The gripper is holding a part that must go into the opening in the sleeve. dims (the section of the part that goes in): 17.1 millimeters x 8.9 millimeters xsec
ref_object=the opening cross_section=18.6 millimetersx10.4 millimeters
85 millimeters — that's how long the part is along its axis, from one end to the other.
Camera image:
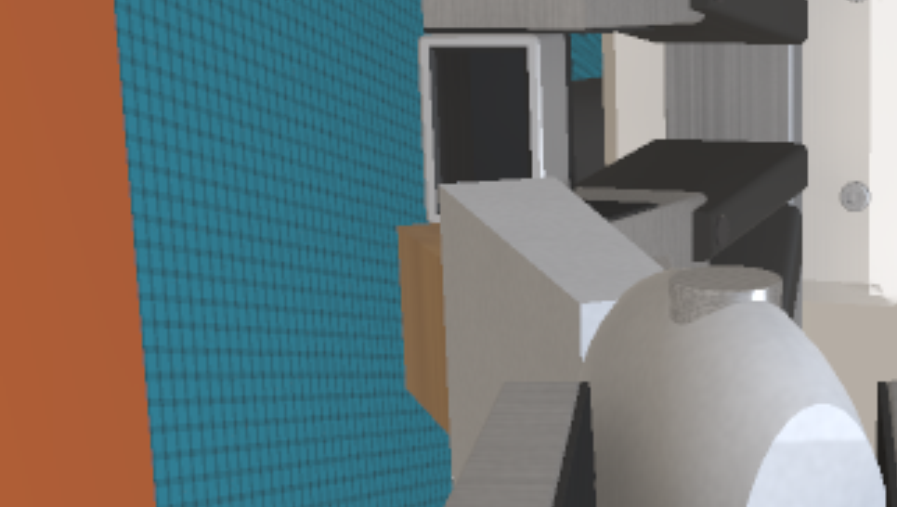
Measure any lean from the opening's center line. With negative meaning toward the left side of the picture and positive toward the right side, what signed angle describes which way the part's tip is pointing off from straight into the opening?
-26°
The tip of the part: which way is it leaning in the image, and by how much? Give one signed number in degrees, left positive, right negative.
26°
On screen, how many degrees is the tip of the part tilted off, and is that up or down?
3°, up
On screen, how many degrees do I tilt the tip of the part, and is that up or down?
3°, down
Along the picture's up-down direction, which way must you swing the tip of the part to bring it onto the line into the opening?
Downward
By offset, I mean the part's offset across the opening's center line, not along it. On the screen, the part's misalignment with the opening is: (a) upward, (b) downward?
(b) downward
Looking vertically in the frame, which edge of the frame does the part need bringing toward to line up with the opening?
The top edge
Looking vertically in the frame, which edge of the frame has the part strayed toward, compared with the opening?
The bottom edge
